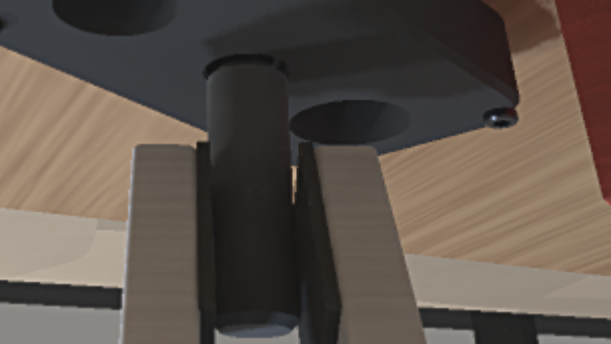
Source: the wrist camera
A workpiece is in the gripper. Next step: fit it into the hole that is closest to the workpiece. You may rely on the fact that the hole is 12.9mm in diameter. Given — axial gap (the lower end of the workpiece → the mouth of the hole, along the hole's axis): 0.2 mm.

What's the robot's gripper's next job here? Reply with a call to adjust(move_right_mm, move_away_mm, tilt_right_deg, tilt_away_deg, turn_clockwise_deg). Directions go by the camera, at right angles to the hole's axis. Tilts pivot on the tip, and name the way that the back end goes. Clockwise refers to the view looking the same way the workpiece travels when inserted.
adjust(-0.1, 0.0, 0, 0, 0)
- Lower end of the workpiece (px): [247, 73]
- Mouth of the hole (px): [246, 72]
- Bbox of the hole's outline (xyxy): [206, 55, 286, 88]
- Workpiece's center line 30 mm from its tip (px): [252, 269]
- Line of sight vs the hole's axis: 66 degrees
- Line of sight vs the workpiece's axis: 66 degrees
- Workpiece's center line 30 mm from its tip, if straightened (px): [254, 269]
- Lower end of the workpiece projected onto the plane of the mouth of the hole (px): [246, 72]
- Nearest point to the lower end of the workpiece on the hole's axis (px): [246, 73]
